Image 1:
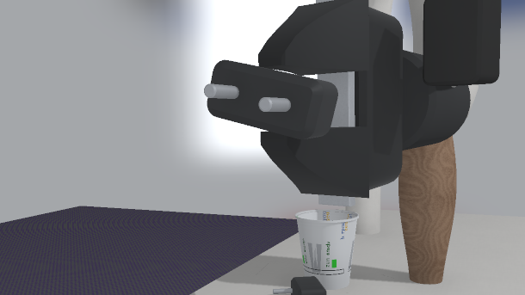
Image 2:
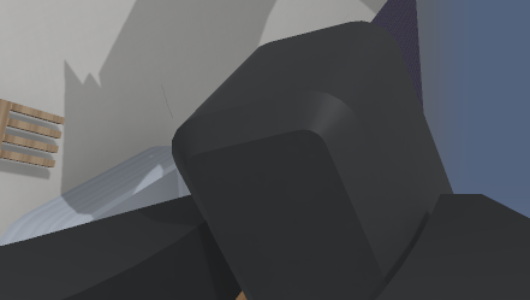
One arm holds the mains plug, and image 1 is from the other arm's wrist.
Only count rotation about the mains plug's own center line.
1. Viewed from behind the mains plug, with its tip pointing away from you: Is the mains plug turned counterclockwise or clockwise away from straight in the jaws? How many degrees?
Counterclockwise, 14.9°
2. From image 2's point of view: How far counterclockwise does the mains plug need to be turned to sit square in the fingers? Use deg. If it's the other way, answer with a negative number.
-14.9
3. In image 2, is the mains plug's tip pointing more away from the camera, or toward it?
Away
